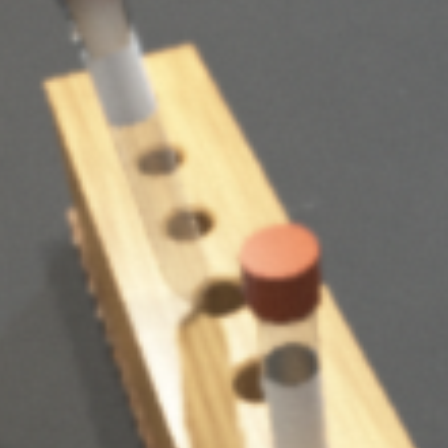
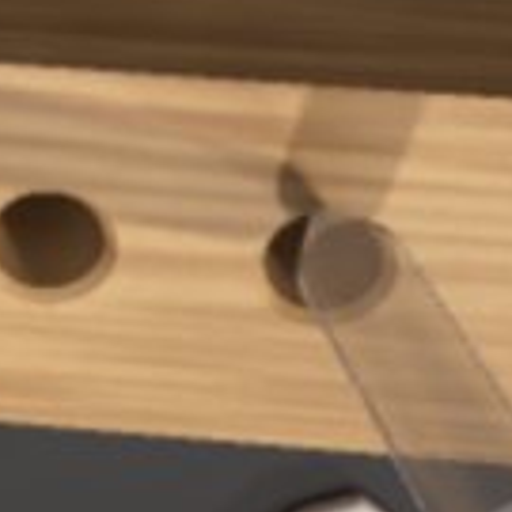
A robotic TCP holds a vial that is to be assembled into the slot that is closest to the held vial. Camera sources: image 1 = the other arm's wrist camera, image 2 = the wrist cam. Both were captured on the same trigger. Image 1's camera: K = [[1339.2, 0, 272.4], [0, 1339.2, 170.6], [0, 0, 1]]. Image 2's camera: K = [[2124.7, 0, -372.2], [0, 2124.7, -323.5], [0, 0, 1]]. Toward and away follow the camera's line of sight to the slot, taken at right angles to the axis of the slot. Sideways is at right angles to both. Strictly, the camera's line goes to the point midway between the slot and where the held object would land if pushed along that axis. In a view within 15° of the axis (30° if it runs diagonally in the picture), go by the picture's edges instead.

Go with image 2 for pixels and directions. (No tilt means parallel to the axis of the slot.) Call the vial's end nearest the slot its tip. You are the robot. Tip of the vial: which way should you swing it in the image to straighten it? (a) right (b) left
a
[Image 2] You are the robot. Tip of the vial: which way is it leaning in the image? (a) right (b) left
b
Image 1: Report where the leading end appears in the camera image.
(196,303)
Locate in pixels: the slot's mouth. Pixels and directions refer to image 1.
(221,295)
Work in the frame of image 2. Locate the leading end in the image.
(323,221)
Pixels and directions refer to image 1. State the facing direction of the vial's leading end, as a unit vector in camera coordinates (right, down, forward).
[0.22, 0.79, 0.57]
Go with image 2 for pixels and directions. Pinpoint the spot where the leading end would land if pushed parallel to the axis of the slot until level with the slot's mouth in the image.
(322,215)
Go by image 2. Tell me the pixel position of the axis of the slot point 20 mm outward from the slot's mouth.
(375,421)
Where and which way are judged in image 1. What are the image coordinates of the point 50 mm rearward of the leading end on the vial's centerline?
(124,92)
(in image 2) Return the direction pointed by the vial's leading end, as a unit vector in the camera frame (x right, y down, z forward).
[0.01, -0.24, 0.97]
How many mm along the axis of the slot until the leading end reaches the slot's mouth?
1 mm
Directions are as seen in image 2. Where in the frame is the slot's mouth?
(325,268)
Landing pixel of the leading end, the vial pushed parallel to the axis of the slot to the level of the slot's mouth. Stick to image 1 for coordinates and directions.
(197,306)
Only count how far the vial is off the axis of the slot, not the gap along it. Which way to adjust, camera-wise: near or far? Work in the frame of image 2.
Far.
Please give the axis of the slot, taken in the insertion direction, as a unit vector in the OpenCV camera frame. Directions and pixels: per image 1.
[0.09, 0.78, 0.61]
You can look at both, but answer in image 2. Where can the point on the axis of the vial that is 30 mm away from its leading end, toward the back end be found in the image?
(447,422)
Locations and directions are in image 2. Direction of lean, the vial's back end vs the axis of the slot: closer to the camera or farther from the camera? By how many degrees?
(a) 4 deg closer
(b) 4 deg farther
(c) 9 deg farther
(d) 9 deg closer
a
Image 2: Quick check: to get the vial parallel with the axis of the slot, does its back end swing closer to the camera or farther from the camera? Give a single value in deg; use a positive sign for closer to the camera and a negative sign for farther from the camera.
-4
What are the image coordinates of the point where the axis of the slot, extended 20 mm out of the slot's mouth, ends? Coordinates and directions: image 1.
(210,218)
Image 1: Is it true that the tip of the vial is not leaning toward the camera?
No
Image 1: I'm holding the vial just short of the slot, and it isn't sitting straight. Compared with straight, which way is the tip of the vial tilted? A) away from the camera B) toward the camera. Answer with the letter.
B
